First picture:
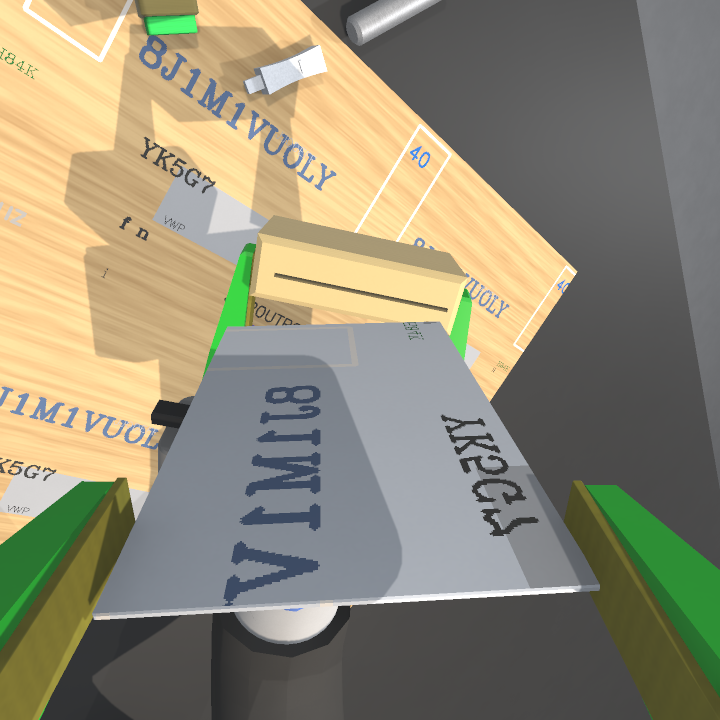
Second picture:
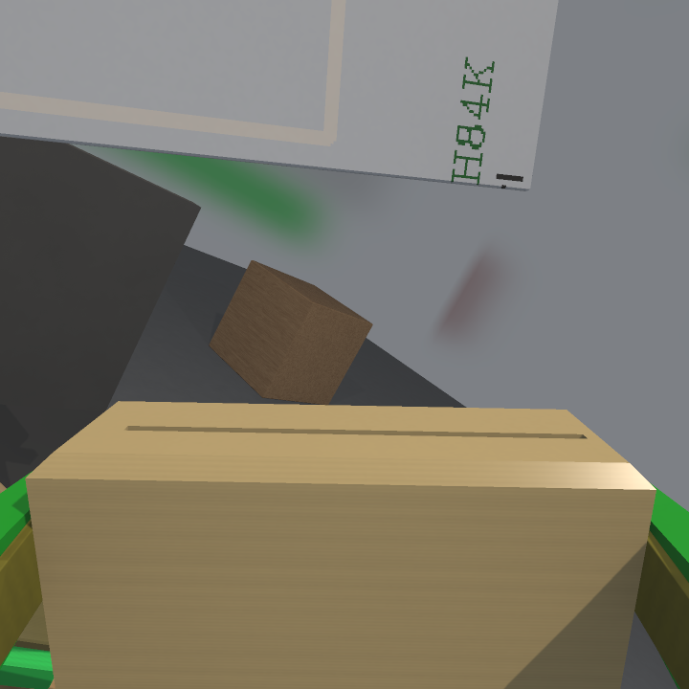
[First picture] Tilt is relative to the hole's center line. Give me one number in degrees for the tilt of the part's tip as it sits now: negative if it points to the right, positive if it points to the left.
+3°
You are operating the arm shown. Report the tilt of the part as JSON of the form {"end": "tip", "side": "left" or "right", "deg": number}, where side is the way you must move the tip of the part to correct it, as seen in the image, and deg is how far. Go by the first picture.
{"end": "tip", "side": "right", "deg": 3}
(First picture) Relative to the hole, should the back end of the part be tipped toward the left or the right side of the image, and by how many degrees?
Toward the left side, 3 degrees
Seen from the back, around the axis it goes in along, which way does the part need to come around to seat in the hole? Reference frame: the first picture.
Clockwise
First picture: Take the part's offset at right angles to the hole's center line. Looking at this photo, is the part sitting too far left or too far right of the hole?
It's sitting too far left.
